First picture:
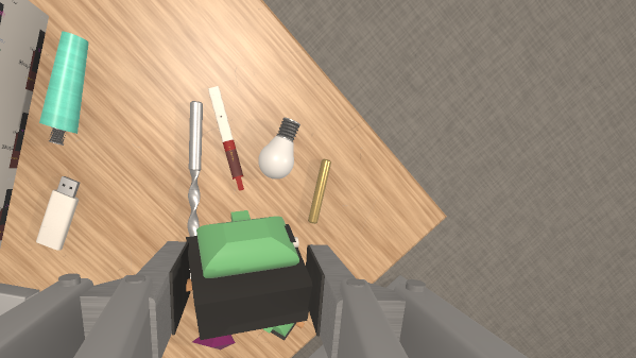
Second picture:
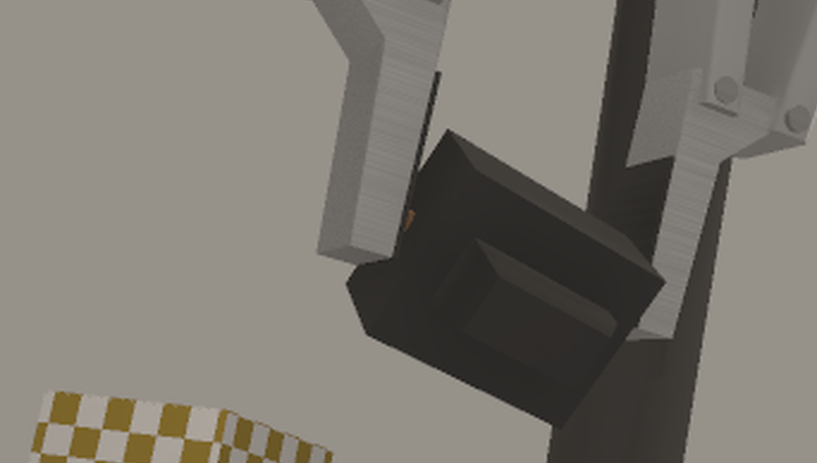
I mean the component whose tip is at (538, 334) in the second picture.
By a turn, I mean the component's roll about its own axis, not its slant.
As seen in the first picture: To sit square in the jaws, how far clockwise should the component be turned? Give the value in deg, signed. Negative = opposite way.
12.2

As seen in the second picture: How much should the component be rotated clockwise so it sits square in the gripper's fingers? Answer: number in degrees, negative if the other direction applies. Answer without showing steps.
-12.2

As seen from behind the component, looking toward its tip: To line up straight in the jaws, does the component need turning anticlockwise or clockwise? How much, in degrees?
Clockwise, 12.2°

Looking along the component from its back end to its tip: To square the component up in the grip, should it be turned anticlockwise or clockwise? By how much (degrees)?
Clockwise, 12.2°
